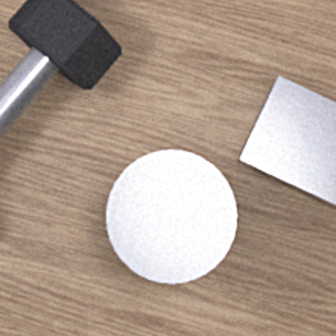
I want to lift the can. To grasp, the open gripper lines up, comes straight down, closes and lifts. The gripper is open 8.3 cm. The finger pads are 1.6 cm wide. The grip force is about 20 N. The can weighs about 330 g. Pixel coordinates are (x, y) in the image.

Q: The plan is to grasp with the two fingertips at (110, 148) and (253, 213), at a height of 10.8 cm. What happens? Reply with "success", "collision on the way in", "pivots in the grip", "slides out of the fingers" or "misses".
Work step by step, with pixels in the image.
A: Way in: clear.
The fingers overlap it by 1.4 cm from their tips.
Width at the pads: 6.2 cm
Once gripped, the pads press on it about 20° from head-on.
Weight: about 330 g
Center of mass: (170, 216), 1.9 cm horizontally from the middle of where it's gripped
The pads can hold that.
Answer: success
